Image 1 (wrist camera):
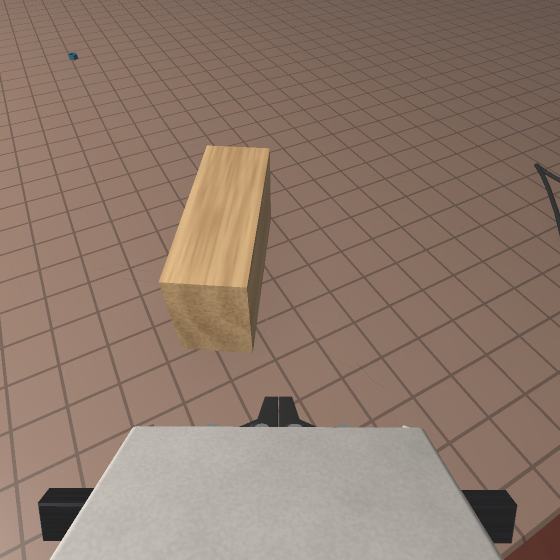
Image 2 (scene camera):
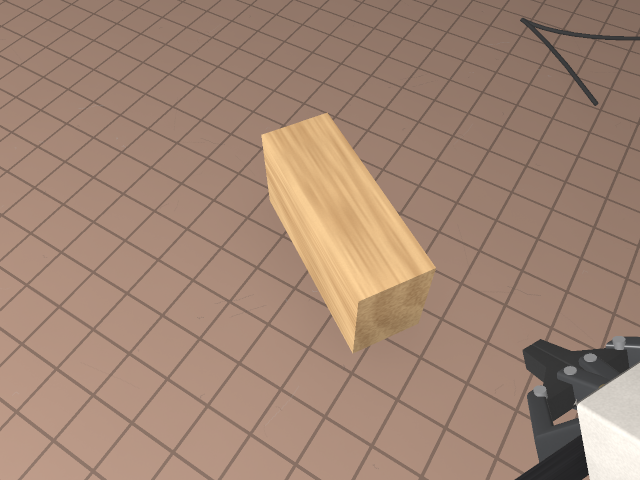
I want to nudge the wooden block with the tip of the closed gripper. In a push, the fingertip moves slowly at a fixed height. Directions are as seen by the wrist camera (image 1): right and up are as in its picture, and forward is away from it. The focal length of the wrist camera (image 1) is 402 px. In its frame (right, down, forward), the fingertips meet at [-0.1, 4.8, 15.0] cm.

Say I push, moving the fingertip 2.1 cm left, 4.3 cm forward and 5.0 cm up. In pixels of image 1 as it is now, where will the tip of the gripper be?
[234, 275]

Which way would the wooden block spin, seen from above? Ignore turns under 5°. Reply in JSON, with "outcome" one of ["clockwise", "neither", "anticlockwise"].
{"outcome": "neither"}
